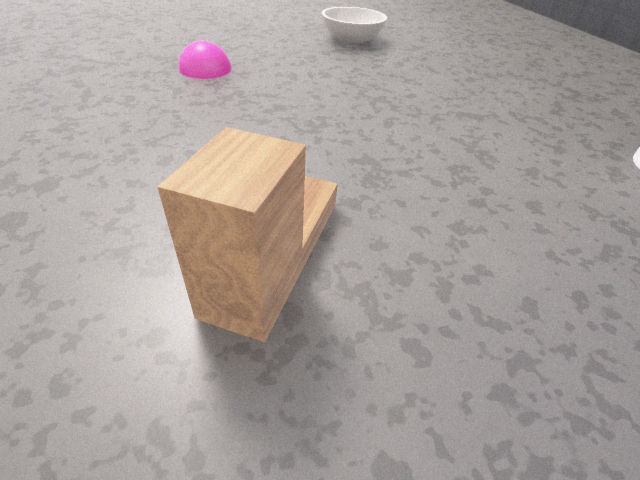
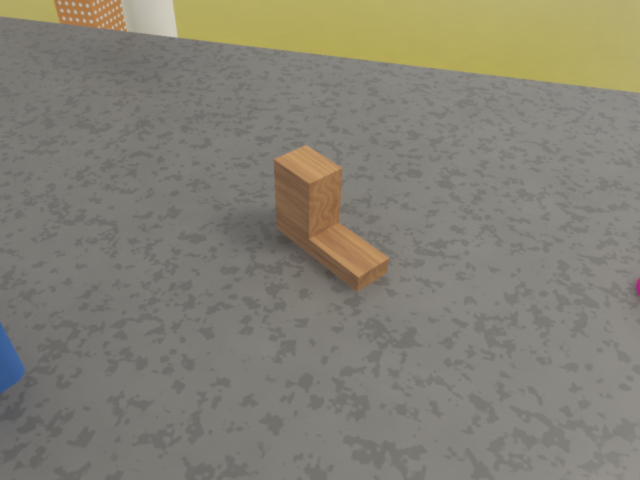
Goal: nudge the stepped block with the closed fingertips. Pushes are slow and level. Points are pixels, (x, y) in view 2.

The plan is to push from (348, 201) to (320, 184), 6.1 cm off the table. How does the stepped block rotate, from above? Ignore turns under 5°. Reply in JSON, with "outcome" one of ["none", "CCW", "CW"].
{"outcome": "none"}

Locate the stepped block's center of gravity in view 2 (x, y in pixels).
(316, 212)
